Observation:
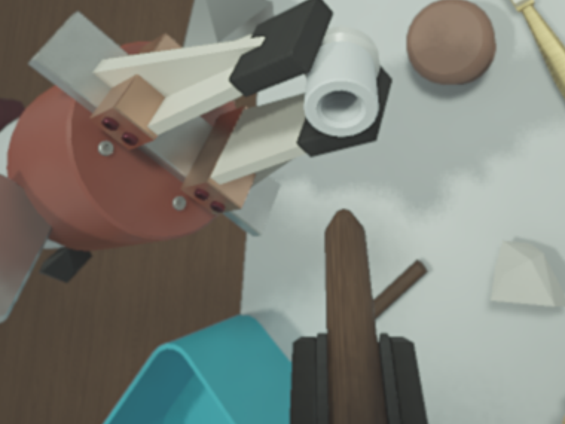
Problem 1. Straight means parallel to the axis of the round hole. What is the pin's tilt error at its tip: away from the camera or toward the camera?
The tip is off by 7° away from the camera.

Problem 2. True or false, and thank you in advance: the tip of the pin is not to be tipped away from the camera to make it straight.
True

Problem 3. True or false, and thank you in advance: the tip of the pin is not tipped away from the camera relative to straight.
False

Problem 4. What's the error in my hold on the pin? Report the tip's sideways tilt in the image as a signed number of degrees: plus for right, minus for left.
-2°

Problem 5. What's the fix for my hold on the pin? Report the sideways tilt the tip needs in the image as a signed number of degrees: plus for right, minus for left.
2°

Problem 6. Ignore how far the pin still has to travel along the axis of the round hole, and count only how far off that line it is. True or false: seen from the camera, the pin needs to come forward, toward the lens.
True

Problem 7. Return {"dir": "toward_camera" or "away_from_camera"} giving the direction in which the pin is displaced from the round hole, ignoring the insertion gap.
{"dir": "away_from_camera"}

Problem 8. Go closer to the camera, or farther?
Closer.
